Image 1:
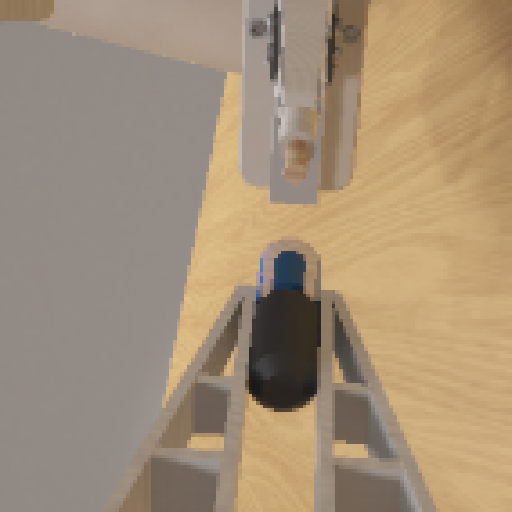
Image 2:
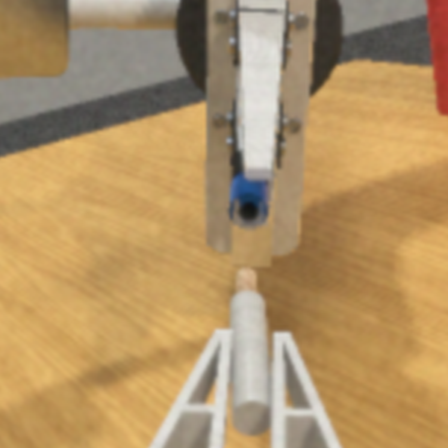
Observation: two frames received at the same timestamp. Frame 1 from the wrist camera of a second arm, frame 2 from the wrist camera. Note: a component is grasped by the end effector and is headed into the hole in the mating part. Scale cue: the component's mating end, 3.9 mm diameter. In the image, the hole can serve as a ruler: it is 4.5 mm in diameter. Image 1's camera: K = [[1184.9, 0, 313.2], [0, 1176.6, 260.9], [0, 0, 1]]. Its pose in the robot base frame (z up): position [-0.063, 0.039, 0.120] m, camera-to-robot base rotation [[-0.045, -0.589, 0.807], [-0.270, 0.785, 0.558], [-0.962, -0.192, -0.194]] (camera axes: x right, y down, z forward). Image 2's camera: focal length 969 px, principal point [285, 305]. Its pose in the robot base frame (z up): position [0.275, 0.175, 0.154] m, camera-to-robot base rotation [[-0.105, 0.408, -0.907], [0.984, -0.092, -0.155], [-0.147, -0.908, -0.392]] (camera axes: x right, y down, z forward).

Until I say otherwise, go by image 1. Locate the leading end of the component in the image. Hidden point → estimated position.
[295, 173]
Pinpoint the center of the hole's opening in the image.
[290, 264]
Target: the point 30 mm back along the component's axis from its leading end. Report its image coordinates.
[299, 114]
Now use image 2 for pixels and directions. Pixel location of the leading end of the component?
[246, 277]
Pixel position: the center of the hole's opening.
[248, 211]
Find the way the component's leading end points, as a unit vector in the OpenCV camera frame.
[-0.06, -0.48, 0.88]
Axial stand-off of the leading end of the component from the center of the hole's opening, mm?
31.9 mm
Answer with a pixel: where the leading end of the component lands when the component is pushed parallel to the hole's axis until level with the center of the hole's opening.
[248, 211]
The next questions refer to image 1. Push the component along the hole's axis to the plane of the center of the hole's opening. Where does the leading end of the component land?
[289, 264]
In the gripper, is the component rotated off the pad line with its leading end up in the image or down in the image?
up
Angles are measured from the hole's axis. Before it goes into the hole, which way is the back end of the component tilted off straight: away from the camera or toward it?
The back end is tilted 2.1° away from the camera.
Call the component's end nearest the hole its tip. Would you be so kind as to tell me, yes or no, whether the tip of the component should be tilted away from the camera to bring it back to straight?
Yes
